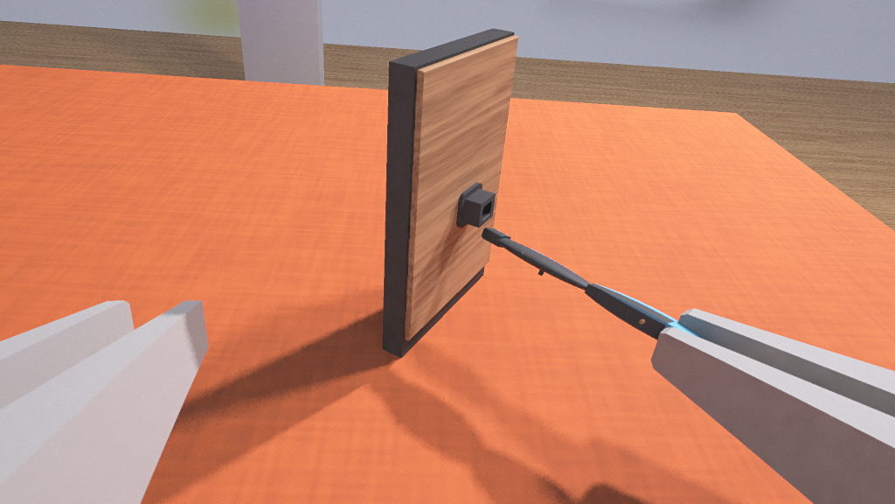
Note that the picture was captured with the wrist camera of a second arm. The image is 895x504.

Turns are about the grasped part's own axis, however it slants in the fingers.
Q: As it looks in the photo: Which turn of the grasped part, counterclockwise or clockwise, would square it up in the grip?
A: counterclockwise
